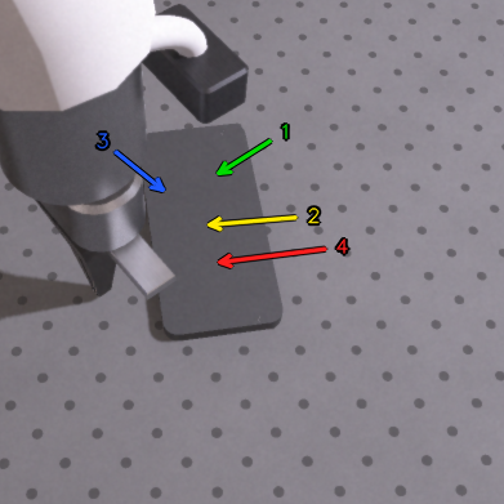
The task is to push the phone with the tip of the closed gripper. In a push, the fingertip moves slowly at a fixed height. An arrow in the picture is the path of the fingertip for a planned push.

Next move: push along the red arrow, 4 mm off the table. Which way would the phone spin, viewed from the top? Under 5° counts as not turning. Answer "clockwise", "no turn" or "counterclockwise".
clockwise
